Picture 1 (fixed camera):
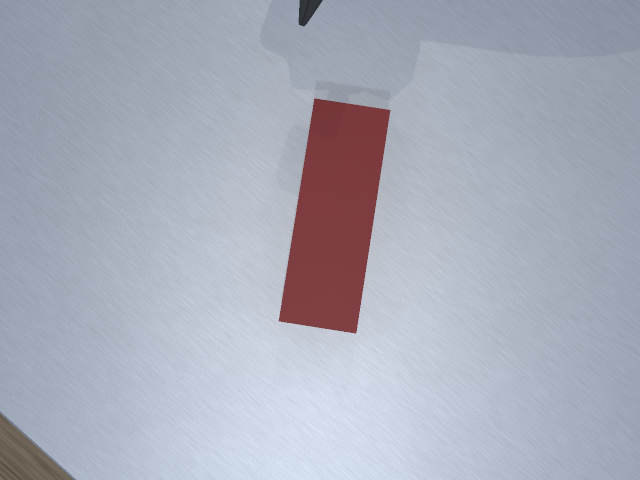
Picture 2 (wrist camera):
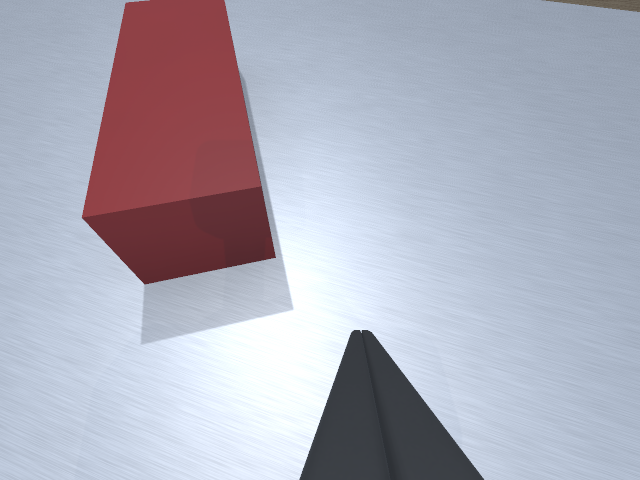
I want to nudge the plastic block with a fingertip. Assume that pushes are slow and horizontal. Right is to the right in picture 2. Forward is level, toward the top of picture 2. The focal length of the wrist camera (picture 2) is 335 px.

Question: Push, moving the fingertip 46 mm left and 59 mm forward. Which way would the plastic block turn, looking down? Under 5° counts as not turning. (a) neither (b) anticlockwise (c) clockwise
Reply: a

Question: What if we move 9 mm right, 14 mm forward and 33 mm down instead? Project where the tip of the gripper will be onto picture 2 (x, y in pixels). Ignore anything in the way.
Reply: [374, 328]

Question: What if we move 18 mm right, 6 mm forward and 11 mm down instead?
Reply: [415, 328]

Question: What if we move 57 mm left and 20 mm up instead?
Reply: [97, 305]
